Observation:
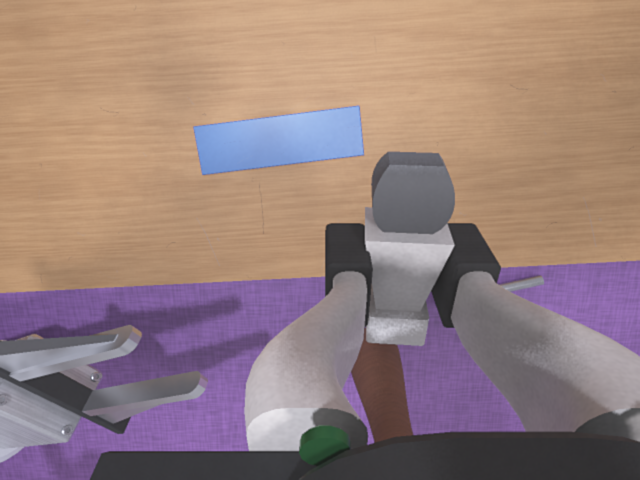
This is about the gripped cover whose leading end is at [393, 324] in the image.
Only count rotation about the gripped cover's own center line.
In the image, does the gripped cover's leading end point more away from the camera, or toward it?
away
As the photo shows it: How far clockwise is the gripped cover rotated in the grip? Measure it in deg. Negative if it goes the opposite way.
+4.8
